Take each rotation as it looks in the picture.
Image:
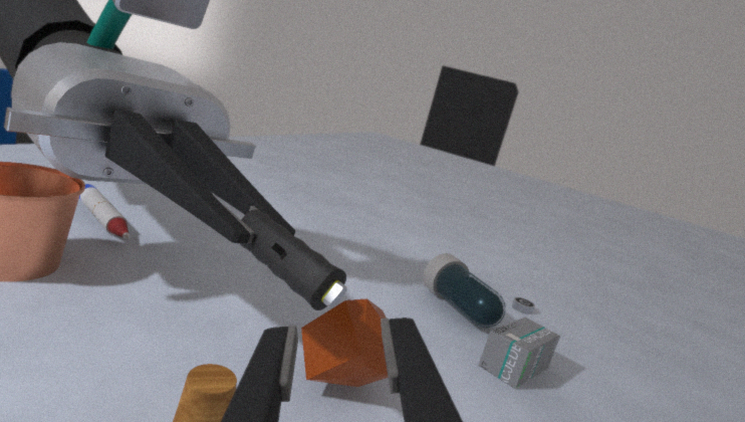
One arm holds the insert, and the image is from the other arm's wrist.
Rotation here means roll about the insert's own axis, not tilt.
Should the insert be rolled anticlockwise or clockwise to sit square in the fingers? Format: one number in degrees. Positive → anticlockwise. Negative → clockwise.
32
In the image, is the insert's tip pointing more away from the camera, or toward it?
Toward
